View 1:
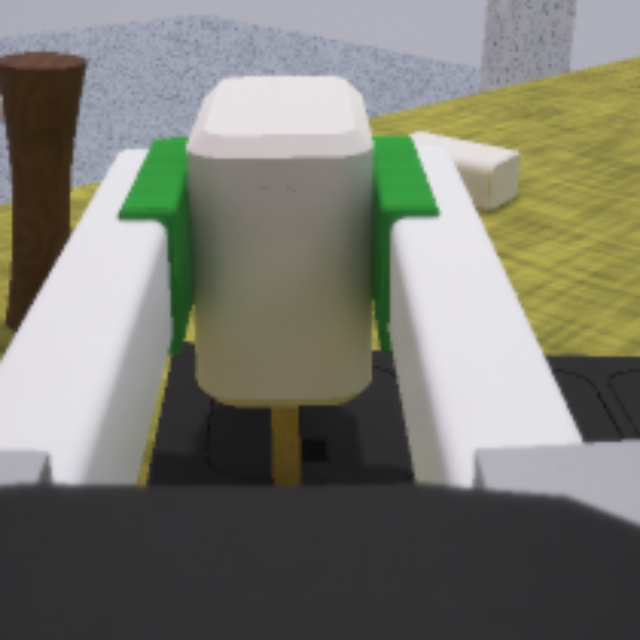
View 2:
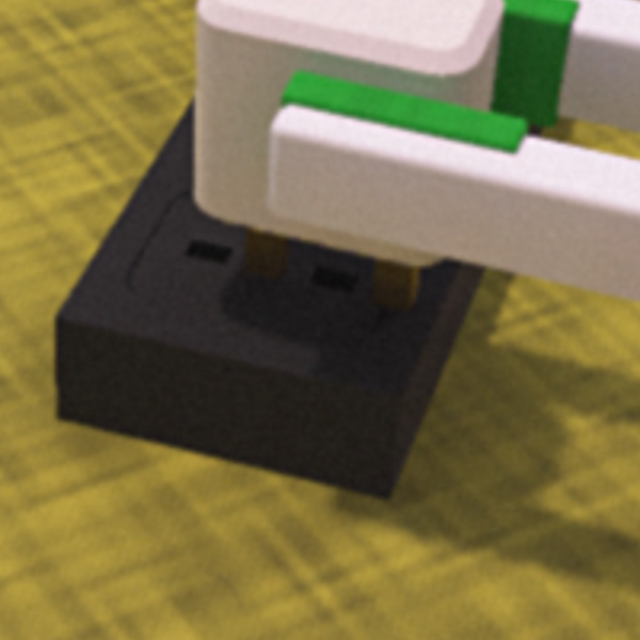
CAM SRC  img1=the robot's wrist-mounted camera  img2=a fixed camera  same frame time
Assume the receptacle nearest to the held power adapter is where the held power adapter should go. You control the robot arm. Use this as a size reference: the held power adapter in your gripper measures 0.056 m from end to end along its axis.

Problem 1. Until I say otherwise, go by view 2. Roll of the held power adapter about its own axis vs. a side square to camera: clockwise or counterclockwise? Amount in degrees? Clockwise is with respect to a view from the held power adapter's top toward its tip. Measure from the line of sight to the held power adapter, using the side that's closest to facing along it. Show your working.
Across its tip, its midline runs from (248, 266) to (412, 306)
Square to the camera, that would run from (243, 280) to (415, 292)
So it's rolled about 15° clockwise
Final answer: 15° clockwise
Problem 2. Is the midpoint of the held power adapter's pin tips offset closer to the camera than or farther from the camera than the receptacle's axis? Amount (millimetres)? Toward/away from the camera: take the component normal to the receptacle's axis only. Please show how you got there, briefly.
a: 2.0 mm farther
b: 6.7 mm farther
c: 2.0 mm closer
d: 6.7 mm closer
View 2: tip at (329, 286), receptacle at (270, 264)
View 1: tip at (287, 442), receptacle at (310, 416)
Let g be the gap along the axis, d the offset away from view 2's camera, and s the offset to the right in view 2
s ≈ 10.0 mm
In view 2 it looks -3.0 mm out along the axis: 0.81 g + 0.59 d - 0.01 s = -3.0
In view 1 it looks -3.4 mm across the axis (right is positive): 0.95 d + 0.3 s = -3.4
Solving: g = 1.3 mm, d = -6.7 mm
Final answer: d
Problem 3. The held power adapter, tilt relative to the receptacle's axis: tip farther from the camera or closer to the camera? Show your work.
If it were straight, the held power adapter would be seen about 54° from end-on
It's seen about 50° from end-on
Its top leans 54 - 50 = 4° closer to the camera, so its tip points farther from the camera
Final answer: Farther
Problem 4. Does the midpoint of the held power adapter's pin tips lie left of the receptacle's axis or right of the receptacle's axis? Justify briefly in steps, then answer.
Tip at (329, 286), receptacle at (270, 264)
Gap along the axis ≈ 1.2 mm
Pushed straight in, it lands at (328, 292)
Its miss has a component of 60.2 px right
Scale that way ≈ 6.02 px/mm
Offset = 60.2 / 6.02 = 10.0 mm
Final answer: Right
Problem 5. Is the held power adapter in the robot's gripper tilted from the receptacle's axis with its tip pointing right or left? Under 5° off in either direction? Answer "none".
none
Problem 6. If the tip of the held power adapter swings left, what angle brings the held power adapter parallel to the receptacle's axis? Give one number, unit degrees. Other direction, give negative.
1
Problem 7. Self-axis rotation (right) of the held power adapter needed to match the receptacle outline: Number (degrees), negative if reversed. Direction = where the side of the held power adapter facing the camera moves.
1
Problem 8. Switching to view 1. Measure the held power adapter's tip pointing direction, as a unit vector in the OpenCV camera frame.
[0.00, 0.96, 0.27]
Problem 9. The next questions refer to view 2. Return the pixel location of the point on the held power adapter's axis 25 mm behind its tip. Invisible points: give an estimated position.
(338, 163)
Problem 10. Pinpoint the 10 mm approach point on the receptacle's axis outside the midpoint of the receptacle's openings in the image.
(274, 214)
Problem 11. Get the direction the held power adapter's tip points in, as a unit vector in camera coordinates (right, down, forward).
[-0.01, 0.66, 0.75]
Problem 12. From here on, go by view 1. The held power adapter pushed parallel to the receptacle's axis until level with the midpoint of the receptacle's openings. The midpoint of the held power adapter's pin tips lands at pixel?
(287, 448)
